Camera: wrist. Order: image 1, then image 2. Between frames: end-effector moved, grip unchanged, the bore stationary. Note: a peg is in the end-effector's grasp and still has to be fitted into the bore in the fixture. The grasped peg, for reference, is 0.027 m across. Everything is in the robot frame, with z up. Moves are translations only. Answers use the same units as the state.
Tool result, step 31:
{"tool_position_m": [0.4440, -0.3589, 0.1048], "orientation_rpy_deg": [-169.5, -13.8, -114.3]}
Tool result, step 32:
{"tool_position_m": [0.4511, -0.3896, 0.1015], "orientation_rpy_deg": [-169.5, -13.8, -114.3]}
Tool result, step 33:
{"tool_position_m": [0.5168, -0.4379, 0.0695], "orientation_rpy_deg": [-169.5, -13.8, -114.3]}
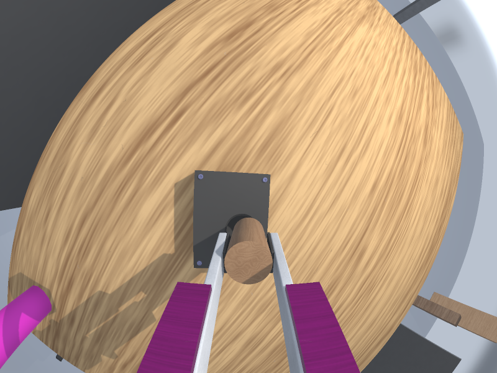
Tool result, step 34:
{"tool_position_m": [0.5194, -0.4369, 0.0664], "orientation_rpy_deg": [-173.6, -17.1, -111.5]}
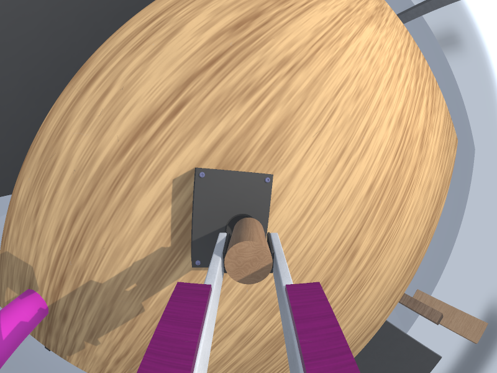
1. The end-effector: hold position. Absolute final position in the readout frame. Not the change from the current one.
[0.5194, -0.4369, 0.0664]
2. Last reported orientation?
[-173.6, -17.1, -111.5]
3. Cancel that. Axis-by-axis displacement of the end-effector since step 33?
[0.0026, 0.0010, -0.0031]
